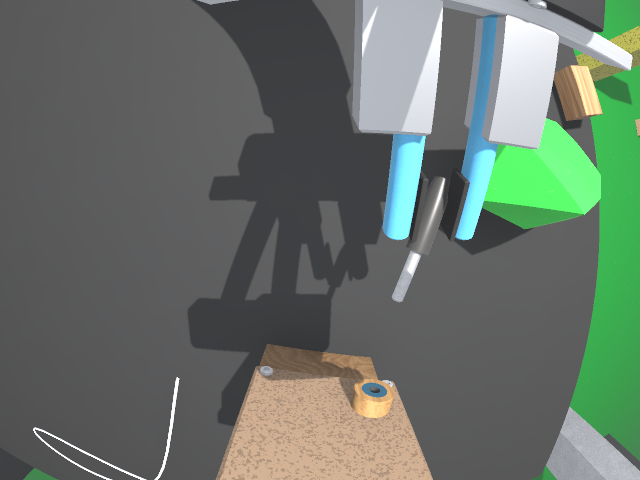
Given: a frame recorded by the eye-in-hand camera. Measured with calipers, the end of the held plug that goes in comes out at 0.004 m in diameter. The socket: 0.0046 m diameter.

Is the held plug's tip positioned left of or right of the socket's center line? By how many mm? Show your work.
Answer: Tip at (396, 300), socket at (374, 389)
Gap along the axis ≈ 38.9 mm
Pushed straight in, it lands at (372, 394)
Its miss has a component of 0.9 px left
Scale that way ≈ 2.56 px/mm
Offset = 0.9 / 2.56 = 0.4 mm
Final answer: Left, 0.4 mm
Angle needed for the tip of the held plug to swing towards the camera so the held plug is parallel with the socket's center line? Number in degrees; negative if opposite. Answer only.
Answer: -4
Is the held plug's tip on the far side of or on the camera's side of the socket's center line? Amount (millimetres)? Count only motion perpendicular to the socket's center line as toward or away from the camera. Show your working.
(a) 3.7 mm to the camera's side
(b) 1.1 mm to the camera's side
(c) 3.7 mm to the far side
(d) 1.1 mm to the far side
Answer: Tip at (396, 300), socket at (374, 389)
Gap along the axis ≈ 38.9 mm
Pushed straight in, it lands at (372, 394)
Its miss has a component of 5.2 px towards the camera
Scale that way ≈ 1.39 px/mm
Offset = 5.2 / 1.39 = 3.7 mm
Final answer: a
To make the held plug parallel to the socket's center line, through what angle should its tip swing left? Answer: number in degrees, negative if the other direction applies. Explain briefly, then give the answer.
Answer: Tip at (396, 300)
30 mm back along its center line: (429, 217)
If it were straight, that would be at (413, 212)
The difference has a component of 16.6 px right
At about 3.0 px/mm, that's 16.6 / 3.0 = 5.5 mm
Its rear end leans asin(5.5 / 30) = 11° that way, so its tip points left
Final answer: -11
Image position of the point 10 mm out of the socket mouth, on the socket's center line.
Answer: (380, 368)
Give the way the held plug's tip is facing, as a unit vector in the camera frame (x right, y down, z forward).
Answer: [-0.34, 0.93, 0.11]
